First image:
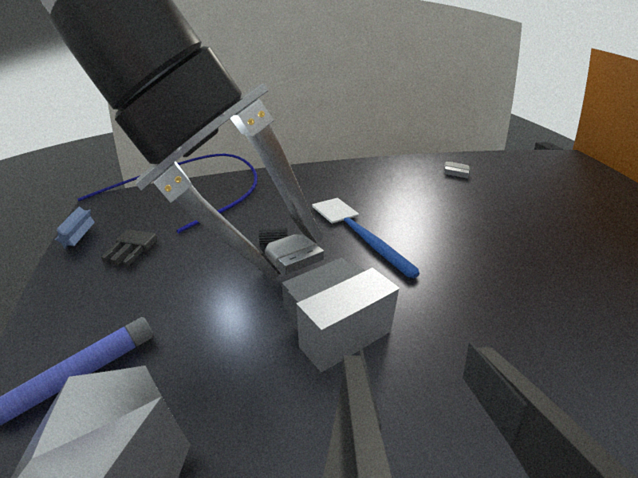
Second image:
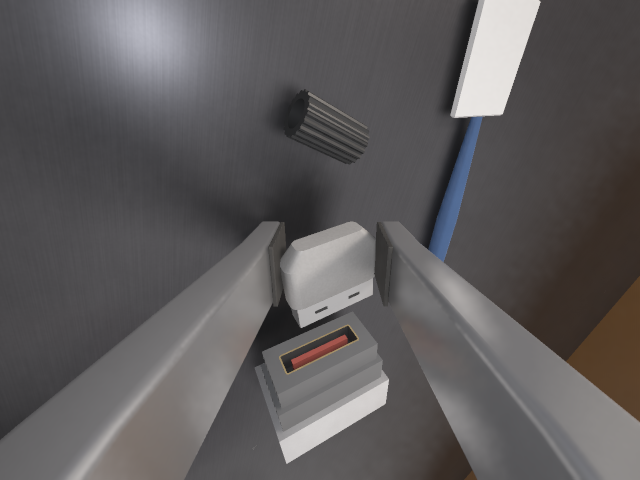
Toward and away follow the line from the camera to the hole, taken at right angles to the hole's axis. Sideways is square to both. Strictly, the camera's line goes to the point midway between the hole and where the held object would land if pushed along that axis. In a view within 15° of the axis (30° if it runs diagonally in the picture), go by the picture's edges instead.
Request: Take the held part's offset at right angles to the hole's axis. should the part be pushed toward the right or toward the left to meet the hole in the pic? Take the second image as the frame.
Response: toward the left
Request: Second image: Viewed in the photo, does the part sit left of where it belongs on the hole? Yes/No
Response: No
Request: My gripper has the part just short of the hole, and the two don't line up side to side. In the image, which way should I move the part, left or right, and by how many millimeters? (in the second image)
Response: Left, 6.9 mm
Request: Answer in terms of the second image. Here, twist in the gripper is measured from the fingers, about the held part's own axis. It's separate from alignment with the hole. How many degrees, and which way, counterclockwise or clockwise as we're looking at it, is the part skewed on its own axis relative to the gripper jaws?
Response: 29 degrees counterclockwise
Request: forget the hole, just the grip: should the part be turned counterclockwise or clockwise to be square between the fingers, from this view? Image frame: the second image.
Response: clockwise
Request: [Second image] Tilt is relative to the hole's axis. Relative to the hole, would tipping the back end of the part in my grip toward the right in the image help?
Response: Yes
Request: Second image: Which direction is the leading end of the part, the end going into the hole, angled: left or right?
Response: right
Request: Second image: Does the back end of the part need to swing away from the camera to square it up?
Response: No
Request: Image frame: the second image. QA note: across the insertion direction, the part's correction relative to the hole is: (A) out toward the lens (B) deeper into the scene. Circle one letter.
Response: A
